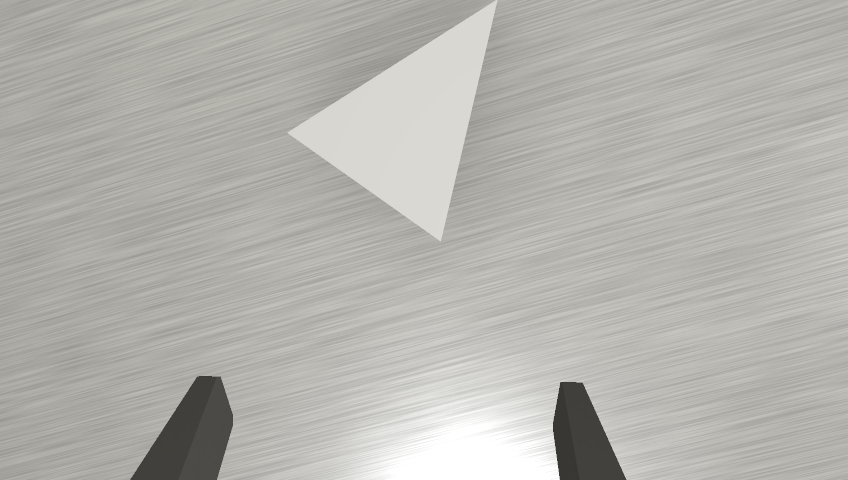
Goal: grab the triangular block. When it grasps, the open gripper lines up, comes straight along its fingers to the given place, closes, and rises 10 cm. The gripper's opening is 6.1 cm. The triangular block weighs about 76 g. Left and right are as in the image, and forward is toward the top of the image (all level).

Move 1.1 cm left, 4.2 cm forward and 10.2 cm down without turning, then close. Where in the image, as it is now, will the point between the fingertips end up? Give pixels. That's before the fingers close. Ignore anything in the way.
[381, 129]

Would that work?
Yes
